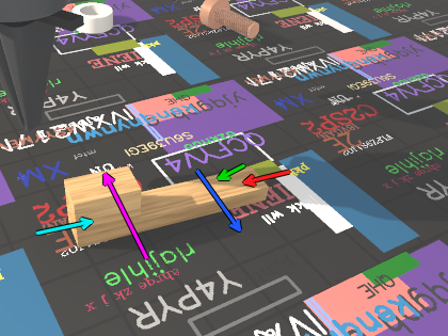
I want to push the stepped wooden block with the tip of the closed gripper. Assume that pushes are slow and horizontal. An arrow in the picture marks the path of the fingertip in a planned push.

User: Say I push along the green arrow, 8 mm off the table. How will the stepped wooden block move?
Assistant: It slides along with almost no turn.
